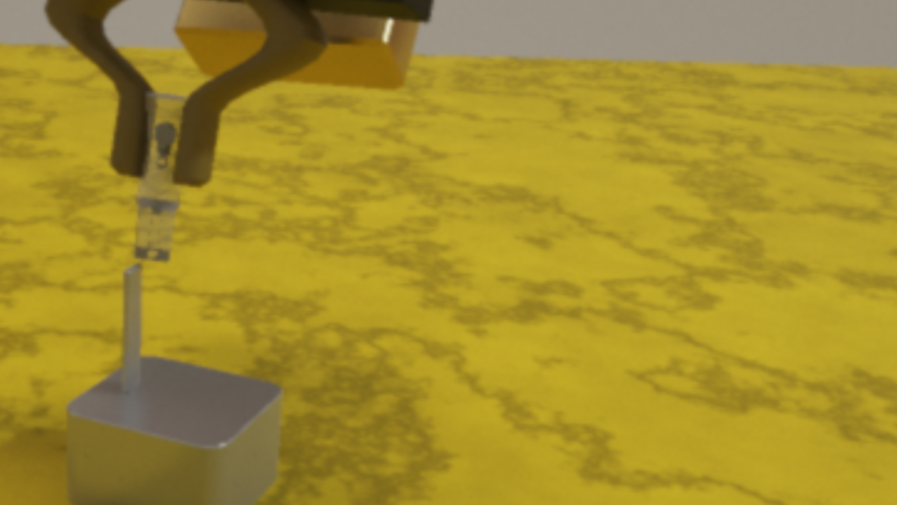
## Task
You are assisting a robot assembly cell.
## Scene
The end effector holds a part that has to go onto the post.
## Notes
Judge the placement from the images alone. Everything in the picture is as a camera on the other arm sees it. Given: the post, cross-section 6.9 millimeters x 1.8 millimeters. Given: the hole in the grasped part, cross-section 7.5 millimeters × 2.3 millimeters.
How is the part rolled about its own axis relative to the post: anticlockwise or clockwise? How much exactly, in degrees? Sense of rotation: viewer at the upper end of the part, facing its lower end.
27° anticlockwise

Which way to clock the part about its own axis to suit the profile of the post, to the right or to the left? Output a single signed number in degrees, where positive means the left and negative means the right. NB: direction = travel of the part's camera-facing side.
27

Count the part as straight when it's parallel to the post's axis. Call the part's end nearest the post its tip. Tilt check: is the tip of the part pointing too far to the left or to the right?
left

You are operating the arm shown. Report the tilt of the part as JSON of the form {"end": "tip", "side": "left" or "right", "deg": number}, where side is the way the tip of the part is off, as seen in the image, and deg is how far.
{"end": "tip", "side": "left", "deg": 5}

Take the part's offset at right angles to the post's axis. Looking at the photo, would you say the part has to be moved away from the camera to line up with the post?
No

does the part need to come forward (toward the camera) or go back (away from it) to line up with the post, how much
forward, 7.3 mm

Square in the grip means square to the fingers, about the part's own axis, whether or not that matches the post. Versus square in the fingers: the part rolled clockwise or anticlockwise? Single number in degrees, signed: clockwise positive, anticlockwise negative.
-27

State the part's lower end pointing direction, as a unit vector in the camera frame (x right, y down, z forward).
[-0.14, 0.95, 0.27]

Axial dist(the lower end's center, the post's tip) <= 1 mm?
yes

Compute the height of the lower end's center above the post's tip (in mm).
1.0

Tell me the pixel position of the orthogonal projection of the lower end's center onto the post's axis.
(132, 263)

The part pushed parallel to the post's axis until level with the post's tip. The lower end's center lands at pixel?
(152, 258)

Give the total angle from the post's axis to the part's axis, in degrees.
7
